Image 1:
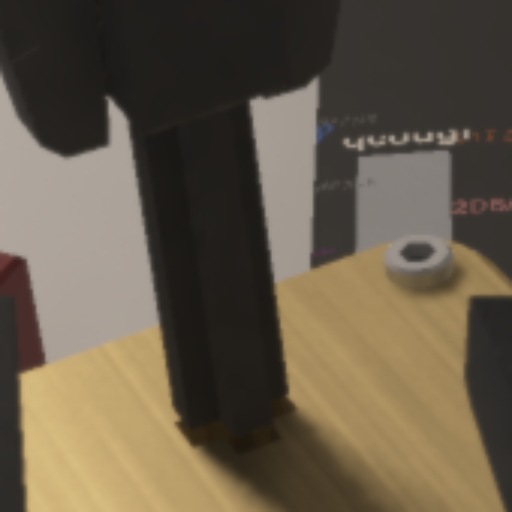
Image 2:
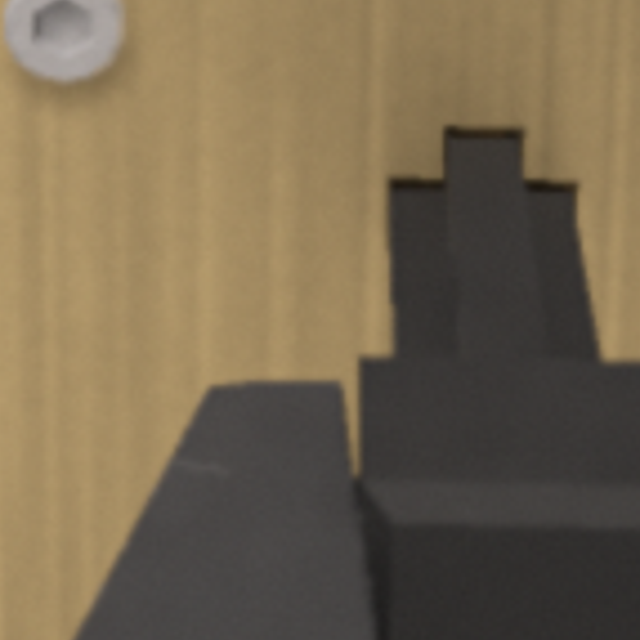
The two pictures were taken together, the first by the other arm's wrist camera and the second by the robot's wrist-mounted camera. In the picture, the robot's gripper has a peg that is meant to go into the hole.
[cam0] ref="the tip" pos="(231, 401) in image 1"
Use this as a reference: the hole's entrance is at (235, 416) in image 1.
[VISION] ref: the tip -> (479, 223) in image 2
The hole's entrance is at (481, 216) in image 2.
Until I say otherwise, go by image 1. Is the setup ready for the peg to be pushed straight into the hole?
Yes. It's lined up and straight, so push it straight in.
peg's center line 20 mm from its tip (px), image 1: (196, 161)
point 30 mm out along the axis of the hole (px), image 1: (180, 51)
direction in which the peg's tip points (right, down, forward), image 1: [0.16, 0.86, 0.49]
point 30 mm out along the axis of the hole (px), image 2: (511, 524)
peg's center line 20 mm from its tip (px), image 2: (500, 416)
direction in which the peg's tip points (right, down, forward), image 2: [0.04, -0.31, 0.95]
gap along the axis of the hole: 1.2 mm
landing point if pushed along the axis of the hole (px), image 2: (478, 213)
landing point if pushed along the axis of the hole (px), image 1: (233, 415)
